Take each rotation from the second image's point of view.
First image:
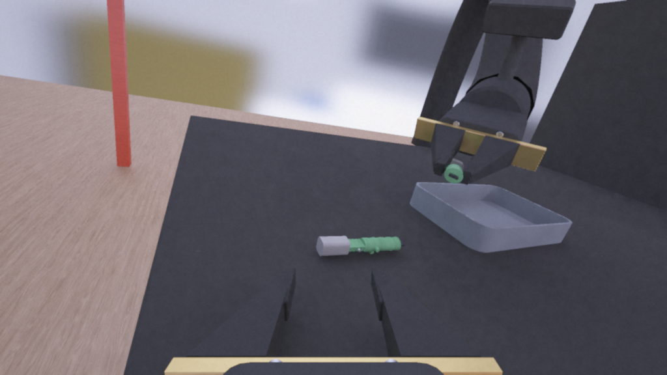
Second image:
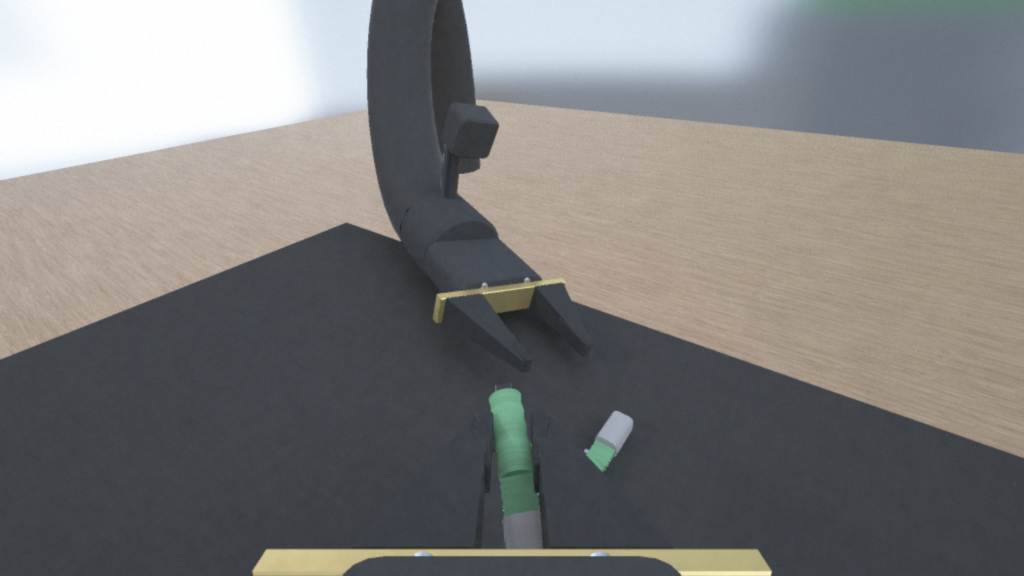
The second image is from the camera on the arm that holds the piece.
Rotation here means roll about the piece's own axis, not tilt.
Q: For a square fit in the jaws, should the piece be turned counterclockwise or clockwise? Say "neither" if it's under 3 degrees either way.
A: Clockwise
